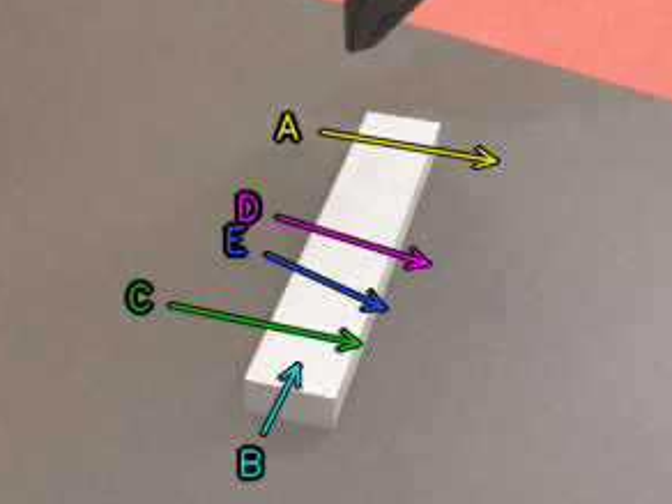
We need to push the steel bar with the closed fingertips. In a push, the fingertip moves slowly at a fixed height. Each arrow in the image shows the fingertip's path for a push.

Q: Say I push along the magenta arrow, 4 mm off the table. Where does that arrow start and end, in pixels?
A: From [277, 217] to [427, 263]

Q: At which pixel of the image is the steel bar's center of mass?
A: [352, 251]

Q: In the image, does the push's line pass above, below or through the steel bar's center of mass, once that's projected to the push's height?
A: Above it

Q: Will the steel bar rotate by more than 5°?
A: Yes.
